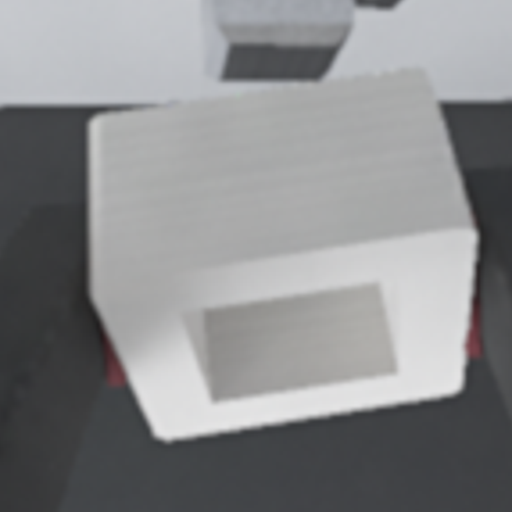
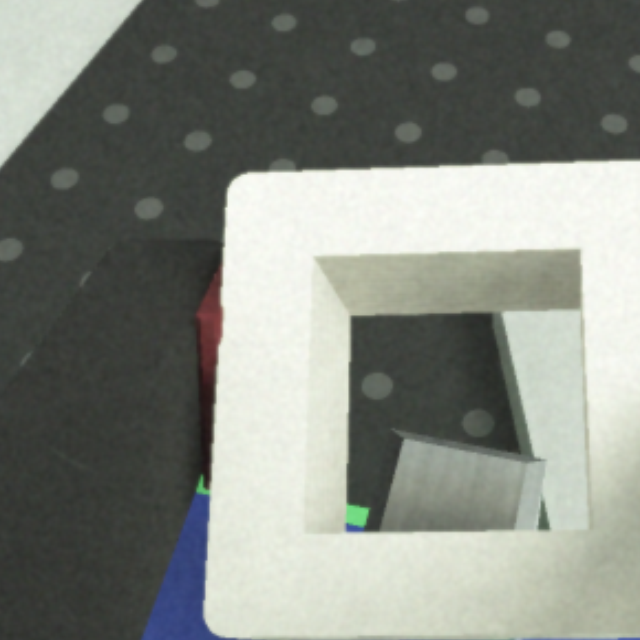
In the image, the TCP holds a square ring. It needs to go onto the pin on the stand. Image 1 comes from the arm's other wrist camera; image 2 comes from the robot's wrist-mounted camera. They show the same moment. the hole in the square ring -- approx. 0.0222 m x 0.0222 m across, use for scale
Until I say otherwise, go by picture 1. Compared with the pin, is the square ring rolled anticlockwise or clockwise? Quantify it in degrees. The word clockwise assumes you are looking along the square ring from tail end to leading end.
anticlockwise, 12 deg
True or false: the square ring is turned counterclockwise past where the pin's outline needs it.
True
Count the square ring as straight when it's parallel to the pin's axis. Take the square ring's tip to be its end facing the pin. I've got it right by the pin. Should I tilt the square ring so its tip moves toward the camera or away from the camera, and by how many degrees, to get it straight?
Tip toward the camera, 21°
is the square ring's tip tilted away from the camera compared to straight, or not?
yes
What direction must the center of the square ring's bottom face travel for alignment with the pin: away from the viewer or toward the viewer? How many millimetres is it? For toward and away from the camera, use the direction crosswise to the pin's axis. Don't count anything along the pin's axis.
0 mm
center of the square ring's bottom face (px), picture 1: (275, 188)
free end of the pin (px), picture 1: (276, 64)
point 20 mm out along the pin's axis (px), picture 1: (284, 219)
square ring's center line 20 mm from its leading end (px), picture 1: (297, 336)
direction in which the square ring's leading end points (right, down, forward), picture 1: [-0.13, -0.76, 0.64]
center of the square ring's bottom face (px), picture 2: (465, 429)
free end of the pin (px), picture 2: (452, 507)
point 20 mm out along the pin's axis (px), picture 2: (456, 404)
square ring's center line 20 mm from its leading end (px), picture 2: (447, 389)
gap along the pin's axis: 16 mm
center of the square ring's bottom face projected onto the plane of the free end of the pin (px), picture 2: (461, 510)
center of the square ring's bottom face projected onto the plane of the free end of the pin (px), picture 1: (268, 63)
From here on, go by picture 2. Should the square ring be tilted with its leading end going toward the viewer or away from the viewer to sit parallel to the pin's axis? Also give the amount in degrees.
toward, 21 deg
